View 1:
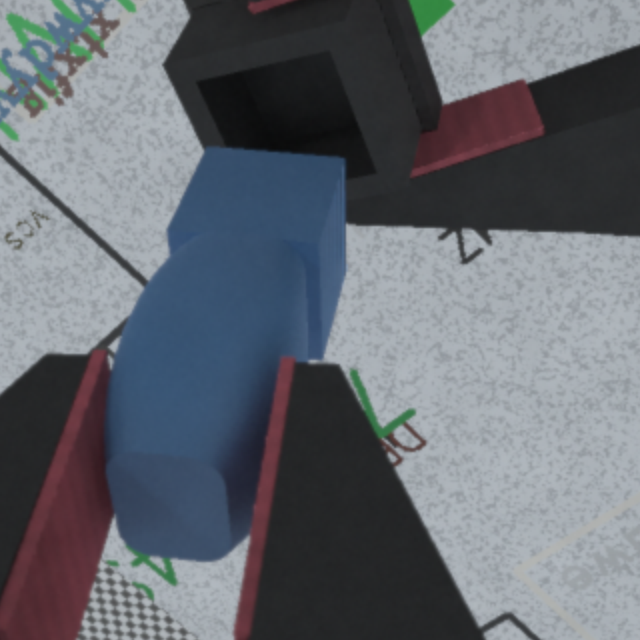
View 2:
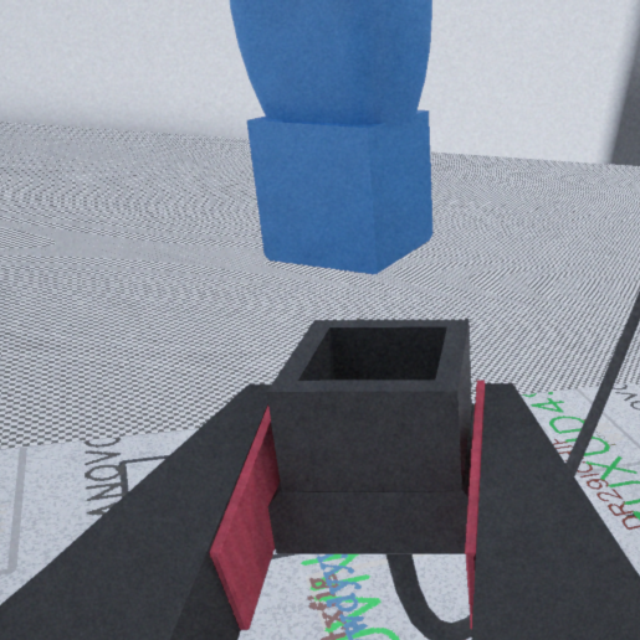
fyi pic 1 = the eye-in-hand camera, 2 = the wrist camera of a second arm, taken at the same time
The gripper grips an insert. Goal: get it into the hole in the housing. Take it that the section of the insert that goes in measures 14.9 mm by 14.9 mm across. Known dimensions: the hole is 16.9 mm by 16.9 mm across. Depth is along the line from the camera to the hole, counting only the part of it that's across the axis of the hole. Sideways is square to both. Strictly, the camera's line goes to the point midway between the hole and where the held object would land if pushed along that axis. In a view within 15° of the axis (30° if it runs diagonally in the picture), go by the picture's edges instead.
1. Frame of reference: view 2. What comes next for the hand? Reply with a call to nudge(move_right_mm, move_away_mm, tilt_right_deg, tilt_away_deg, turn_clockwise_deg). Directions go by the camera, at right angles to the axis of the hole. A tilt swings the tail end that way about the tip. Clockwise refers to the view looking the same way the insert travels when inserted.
nudge(2.0, 1.2, -1, 1, -19)
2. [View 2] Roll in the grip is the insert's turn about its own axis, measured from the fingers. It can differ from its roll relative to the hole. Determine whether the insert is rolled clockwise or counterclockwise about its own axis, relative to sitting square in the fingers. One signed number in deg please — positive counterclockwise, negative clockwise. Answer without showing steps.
0
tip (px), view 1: (280, 207)
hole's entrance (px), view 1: (288, 128)
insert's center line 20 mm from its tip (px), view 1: (238, 321)
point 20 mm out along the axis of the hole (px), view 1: (249, 226)
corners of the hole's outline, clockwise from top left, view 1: (195, 81), (329, 50), (377, 173), (250, 198)
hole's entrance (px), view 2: (378, 351)
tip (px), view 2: (352, 250)
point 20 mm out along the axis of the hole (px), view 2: (365, 203)
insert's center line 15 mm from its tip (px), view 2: (343, 125)
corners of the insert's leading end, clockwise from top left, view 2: (269, 260), (333, 229), (429, 240), (376, 274)
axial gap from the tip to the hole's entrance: 15 mm
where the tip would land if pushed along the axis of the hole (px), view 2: (363, 356)
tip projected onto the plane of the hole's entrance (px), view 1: (305, 137)
